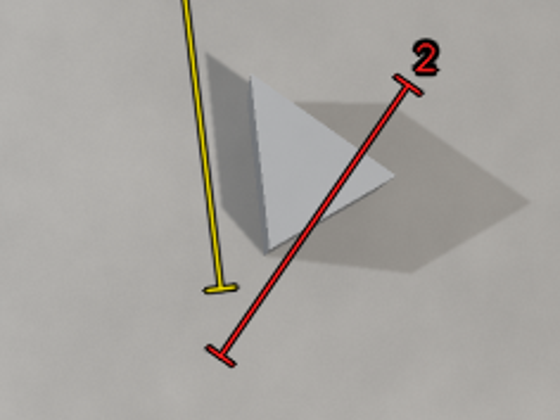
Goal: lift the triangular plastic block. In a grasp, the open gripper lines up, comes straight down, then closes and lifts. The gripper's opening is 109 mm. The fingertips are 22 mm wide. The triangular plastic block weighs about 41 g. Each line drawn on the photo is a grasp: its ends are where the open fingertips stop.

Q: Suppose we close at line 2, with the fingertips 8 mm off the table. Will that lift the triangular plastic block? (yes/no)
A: yes
